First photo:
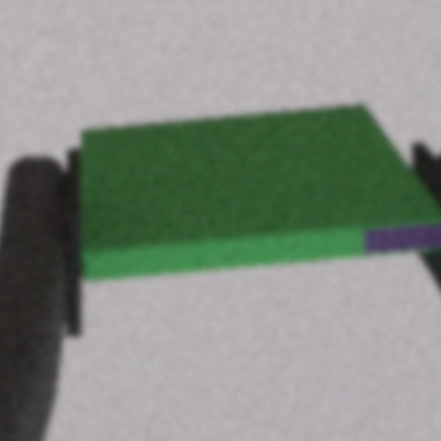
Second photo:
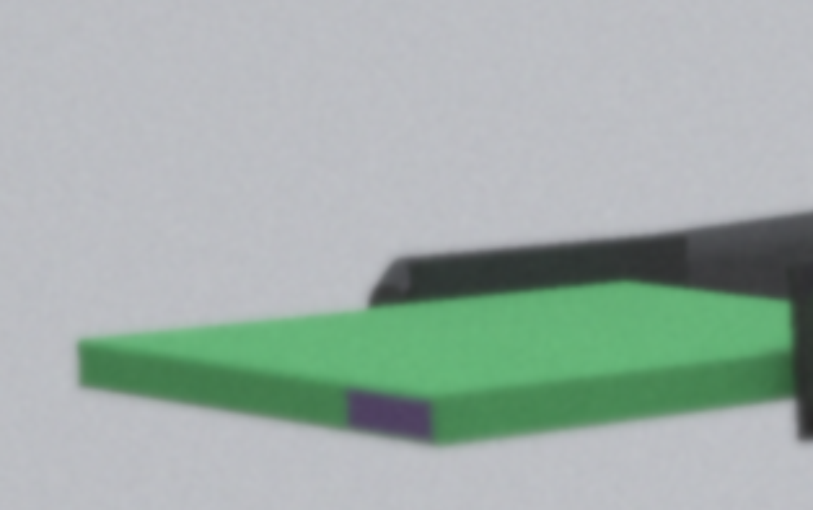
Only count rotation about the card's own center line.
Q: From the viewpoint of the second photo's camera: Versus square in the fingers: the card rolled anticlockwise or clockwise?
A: Clockwise
